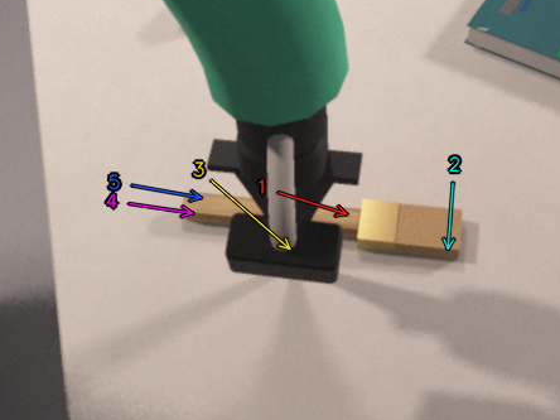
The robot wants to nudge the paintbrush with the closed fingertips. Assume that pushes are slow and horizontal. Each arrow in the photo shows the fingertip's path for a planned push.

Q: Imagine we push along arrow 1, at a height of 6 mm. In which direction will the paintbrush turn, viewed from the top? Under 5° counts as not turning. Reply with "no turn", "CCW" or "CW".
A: no turn
